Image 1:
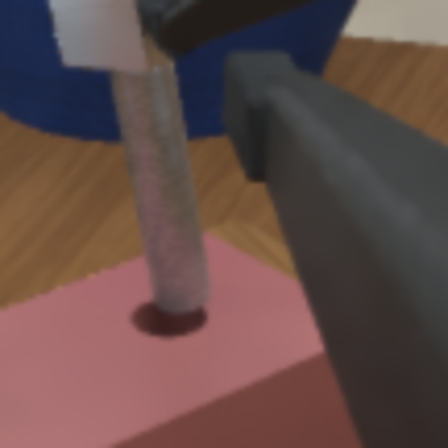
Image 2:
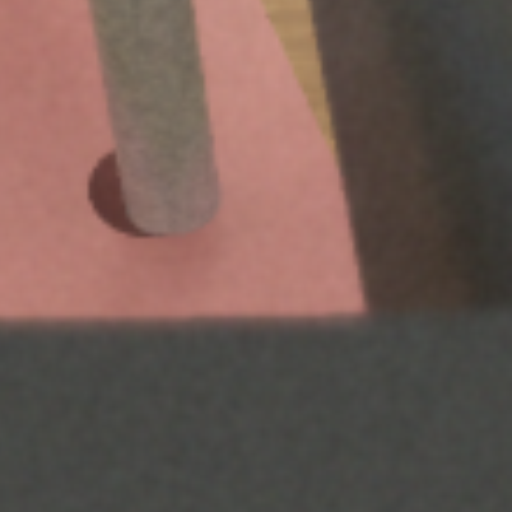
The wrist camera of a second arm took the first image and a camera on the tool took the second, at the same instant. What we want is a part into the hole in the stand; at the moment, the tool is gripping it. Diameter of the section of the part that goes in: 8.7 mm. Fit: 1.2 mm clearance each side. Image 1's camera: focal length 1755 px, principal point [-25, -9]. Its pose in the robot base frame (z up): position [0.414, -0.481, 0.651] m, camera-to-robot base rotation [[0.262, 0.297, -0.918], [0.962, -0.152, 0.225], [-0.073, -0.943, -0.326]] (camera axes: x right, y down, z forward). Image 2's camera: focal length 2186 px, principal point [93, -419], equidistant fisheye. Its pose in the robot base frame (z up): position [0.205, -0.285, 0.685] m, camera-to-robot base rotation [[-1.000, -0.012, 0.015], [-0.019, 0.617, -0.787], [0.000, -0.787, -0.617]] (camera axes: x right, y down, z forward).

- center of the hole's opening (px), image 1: [168, 317]
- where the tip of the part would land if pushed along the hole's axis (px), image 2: [173, 215]
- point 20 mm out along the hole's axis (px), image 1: [163, 192]
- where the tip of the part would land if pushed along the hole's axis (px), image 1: [182, 306]
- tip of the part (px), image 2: [173, 201]
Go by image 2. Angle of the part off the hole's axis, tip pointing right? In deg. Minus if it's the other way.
9
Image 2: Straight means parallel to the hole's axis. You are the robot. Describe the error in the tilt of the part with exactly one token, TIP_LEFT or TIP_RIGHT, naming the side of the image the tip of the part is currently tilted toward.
TIP_RIGHT
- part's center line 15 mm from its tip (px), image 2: [153, 78]
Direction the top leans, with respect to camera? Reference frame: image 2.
Away from the camera.
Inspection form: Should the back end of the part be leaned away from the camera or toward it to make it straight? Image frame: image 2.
The back end should be leaned 10° toward the camera.
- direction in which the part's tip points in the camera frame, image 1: [0.20, 0.85, 0.49]
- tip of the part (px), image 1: [182, 293]
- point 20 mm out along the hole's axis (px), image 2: [153, 50]
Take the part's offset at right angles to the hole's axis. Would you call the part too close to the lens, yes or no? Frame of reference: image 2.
Yes
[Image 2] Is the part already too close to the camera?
Yes
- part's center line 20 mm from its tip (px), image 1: [162, 183]
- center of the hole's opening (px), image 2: [148, 188]
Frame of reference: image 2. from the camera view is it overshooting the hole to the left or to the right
to the right
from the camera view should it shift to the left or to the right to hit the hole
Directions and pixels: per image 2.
to the left
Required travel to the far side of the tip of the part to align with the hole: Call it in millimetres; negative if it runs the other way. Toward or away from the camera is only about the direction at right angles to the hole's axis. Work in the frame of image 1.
-3
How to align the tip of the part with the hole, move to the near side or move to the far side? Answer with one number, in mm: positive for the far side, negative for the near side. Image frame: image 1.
-3
